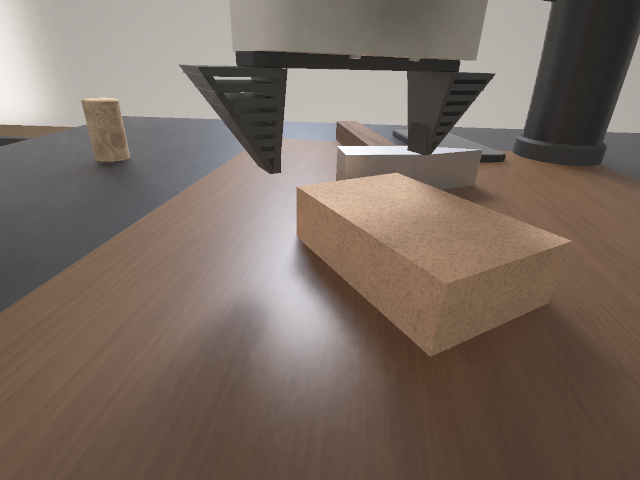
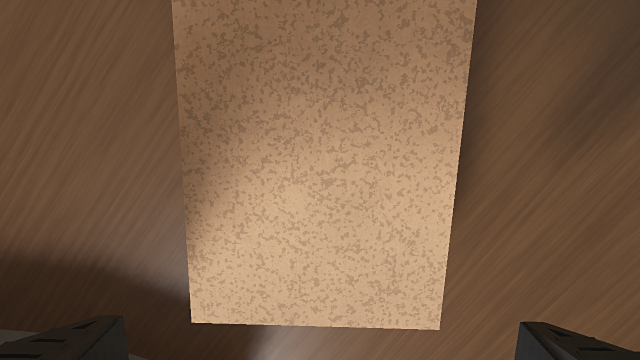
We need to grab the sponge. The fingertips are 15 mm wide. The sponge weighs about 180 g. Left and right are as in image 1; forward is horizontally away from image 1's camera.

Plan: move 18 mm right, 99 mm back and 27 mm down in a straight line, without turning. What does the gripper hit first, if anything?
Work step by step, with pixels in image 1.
Path of the gripper's tip: (352, 160) to (422, 308)
Height above the table: 42 mm to 15 mm
After 48 mm, a finger hits the sponge at (460, 200).
Answer: The sponge
